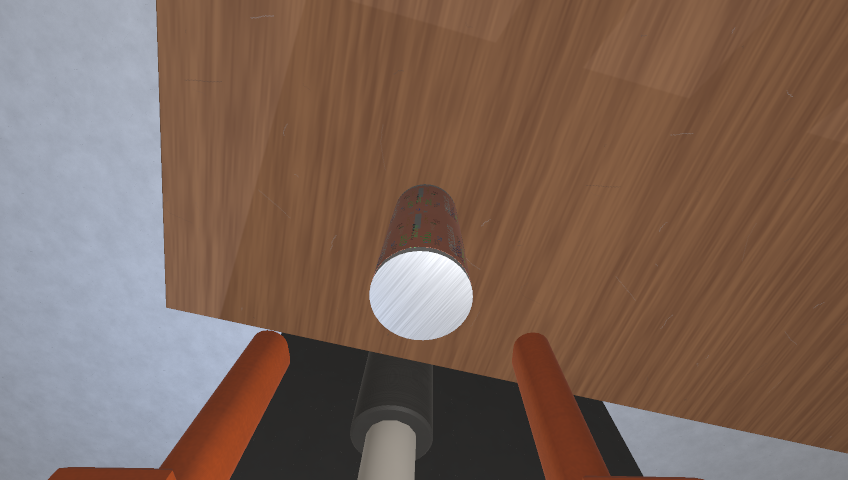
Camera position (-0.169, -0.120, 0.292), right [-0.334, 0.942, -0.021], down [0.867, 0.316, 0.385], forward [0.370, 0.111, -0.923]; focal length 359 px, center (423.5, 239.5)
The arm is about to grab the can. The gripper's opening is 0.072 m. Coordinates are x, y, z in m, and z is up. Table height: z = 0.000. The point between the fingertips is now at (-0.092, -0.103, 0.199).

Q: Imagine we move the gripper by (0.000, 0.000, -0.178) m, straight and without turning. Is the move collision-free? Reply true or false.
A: false

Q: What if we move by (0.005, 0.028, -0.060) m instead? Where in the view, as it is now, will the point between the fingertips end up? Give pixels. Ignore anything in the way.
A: (462, 292)

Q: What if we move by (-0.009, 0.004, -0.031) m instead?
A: (423, 284)

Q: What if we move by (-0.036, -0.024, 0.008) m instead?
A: (350, 241)

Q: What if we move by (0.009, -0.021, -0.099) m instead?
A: (375, 238)

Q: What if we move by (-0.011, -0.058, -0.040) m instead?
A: (277, 220)

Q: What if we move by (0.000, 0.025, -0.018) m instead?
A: (468, 338)

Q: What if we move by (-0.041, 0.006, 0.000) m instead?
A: (464, 247)
